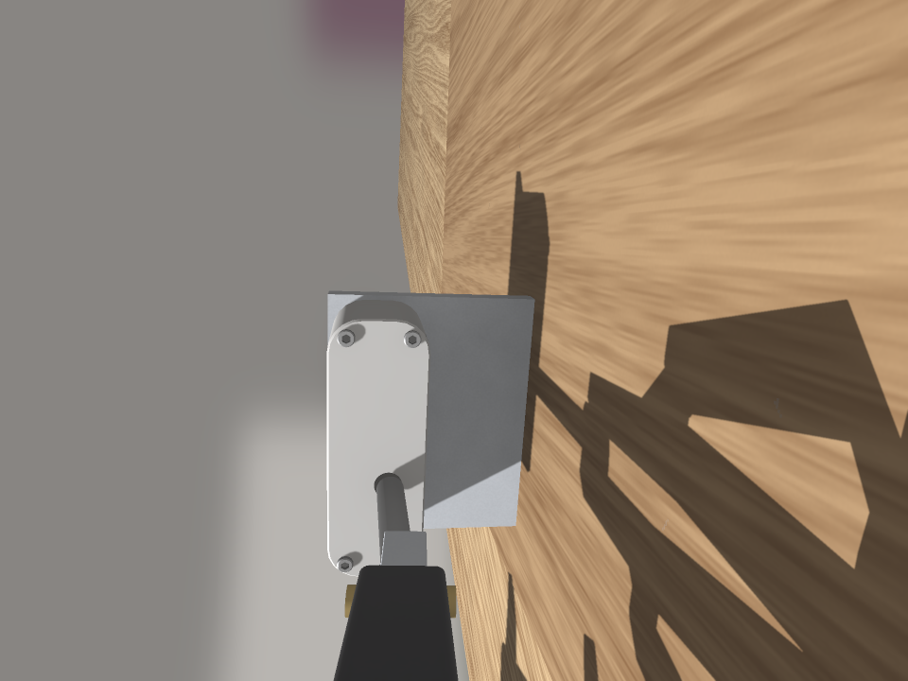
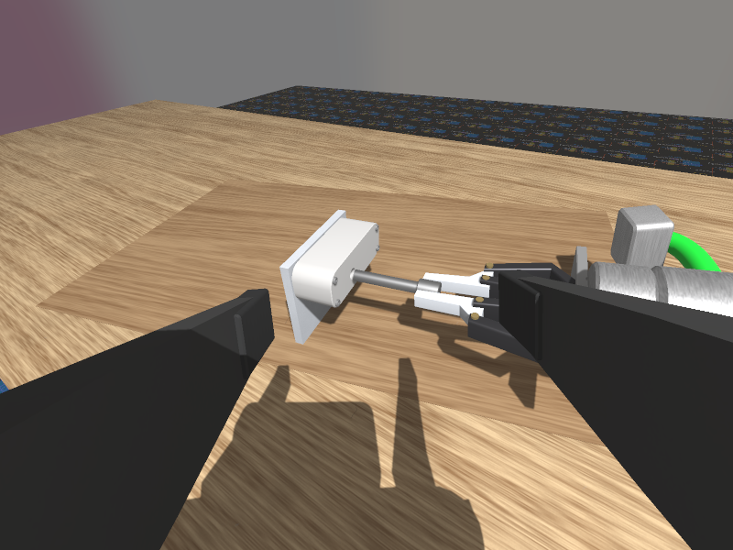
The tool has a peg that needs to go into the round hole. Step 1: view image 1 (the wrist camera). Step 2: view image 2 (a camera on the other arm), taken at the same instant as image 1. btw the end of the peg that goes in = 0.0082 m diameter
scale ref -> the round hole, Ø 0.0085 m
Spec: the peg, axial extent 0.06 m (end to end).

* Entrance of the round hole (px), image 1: (388, 485)
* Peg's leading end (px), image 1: (390, 489)
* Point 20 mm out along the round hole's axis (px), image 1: (390, 520)
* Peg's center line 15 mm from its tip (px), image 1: (392, 513)
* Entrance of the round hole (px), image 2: (352, 273)
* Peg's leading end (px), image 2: (355, 275)
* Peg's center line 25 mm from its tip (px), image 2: (388, 281)
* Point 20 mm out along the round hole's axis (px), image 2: (379, 279)
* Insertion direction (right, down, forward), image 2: [-0.91, -0.19, 0.36]
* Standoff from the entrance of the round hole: 2.0 mm
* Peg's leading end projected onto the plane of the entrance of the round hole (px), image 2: (352, 274)
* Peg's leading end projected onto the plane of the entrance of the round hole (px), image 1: (389, 485)
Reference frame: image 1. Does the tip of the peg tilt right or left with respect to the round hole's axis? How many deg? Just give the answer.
1° left
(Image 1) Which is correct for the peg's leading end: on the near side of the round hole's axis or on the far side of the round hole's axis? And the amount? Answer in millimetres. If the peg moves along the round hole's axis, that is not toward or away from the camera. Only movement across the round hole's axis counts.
0.2 mm to the far side
